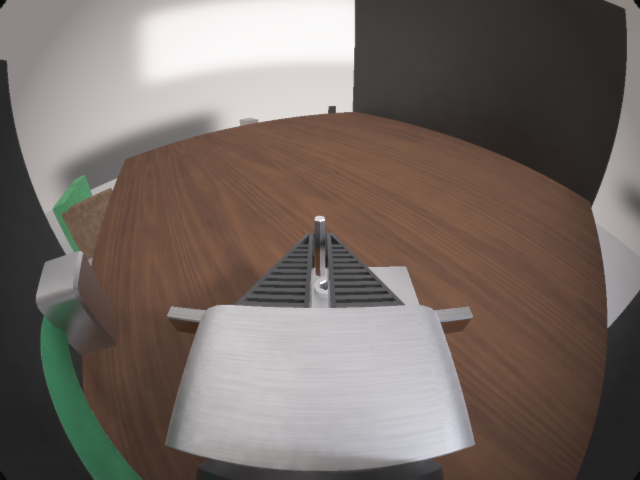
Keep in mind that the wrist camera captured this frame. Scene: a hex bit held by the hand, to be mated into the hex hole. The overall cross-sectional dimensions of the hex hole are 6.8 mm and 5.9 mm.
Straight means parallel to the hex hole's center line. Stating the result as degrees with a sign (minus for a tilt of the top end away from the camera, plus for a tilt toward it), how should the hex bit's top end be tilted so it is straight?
+4°
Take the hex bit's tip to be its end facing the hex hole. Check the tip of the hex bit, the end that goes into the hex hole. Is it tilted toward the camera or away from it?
Toward the camera
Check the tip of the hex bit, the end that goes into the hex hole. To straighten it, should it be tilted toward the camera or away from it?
Away from it
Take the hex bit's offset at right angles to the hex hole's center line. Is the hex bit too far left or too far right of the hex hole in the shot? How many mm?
Left, 3.1 mm
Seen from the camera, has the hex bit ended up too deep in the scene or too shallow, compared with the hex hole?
Too shallow
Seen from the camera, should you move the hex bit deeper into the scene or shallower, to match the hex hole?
Deeper
